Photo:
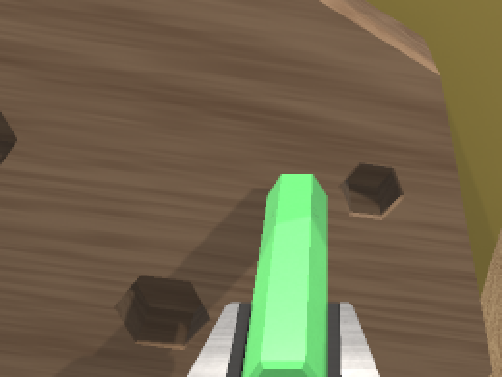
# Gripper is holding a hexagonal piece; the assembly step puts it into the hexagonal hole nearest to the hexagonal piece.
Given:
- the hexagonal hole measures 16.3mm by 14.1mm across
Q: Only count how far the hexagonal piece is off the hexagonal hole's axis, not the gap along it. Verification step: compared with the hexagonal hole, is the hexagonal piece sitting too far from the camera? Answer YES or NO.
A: NO

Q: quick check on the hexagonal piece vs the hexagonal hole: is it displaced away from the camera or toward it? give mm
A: toward the camera, 3.8 mm

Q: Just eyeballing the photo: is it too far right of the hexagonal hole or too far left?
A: It's too far left.

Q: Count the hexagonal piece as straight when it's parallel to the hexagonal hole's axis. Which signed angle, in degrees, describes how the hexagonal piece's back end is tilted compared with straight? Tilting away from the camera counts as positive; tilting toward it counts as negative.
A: +2°

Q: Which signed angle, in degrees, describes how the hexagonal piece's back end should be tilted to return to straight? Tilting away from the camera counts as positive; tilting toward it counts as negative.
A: -2°

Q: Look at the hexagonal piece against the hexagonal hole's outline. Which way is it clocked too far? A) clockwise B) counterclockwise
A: B
